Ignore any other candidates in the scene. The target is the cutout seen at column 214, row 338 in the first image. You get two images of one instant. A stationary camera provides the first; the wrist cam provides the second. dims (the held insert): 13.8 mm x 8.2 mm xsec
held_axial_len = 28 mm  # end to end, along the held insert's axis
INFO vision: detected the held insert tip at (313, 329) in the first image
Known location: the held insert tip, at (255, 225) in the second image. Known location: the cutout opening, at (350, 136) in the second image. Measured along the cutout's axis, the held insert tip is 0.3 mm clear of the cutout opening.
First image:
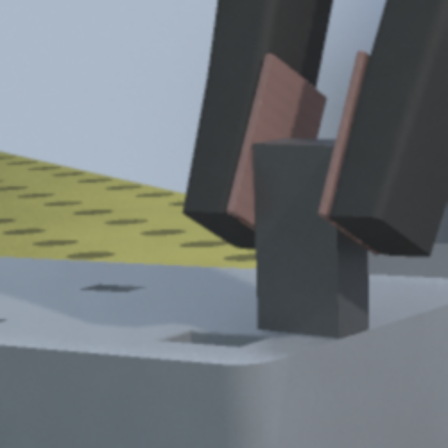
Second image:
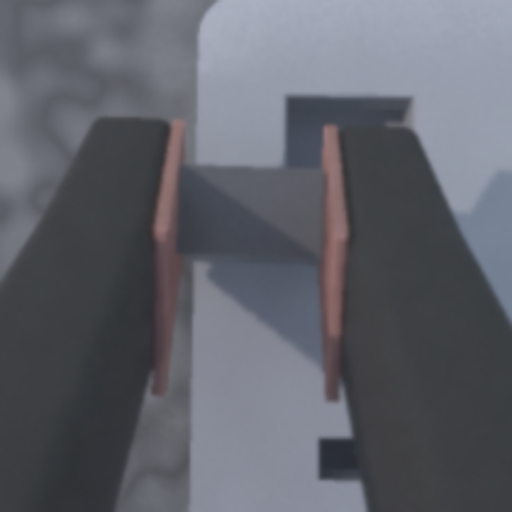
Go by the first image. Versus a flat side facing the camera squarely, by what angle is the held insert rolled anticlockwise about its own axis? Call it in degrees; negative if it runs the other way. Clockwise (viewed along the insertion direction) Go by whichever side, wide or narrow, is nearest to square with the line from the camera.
-32.7
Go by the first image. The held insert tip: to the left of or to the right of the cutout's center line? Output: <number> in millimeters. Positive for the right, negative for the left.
14
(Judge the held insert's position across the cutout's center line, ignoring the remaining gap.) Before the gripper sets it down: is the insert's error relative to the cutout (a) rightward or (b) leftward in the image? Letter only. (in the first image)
a
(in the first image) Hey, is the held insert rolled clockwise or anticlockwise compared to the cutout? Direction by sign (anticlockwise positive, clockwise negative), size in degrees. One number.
-1.4
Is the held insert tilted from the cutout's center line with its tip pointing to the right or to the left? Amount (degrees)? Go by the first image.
left, 1.1 deg
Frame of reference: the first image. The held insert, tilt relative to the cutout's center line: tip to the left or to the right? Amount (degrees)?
left, 1.1 deg
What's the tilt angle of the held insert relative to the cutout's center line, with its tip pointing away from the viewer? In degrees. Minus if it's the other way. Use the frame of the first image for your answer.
0.8
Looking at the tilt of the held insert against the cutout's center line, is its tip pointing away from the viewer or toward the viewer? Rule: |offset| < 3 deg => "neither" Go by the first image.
neither
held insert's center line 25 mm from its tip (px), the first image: (309, 160)
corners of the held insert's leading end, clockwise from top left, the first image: (257, 329), (288, 320), (369, 328), (338, 338)
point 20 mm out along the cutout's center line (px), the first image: (207, 203)
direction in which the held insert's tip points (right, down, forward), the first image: [0.06, 0.99, 0.15]
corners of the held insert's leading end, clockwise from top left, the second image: (195, 185), (318, 190), (316, 265), (192, 260)
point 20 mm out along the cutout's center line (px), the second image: (362, 115)
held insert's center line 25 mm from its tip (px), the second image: (250, 212)
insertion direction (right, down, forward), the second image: [0.00, 0.24, 0.97]
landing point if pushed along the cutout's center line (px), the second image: (255, 225)
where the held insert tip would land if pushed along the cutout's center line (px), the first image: (313, 331)
